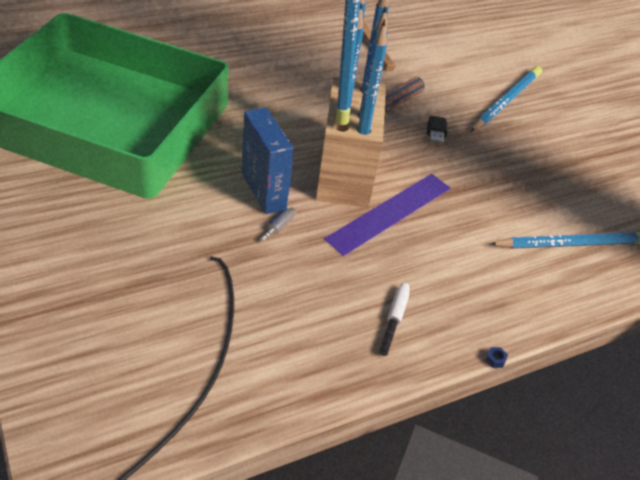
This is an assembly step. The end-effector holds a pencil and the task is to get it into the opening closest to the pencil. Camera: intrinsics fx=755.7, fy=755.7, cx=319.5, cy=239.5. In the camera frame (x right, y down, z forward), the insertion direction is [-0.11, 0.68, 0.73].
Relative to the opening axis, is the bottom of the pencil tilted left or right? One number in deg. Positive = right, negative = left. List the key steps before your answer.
Bottom at (342, 121)
50 mm back along its center line: (347, 64)
If it were straight, that would be at (351, 64)
The difference has a component of 4.2 px left
At about 1.45 px/mm, that's 4.2 / 1.45 = 2.9 mm
Its top leans asin(2.9 / 50) = 3° that way, so its bottom points right
=> 3
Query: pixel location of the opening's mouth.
(341, 127)
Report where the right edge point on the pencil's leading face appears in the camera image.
(347, 122)
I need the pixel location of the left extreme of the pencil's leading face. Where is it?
(337, 121)
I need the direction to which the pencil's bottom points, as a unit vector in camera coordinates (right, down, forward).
[-0.05, 0.67, 0.74]
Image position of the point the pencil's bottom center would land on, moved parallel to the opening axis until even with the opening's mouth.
(341, 128)
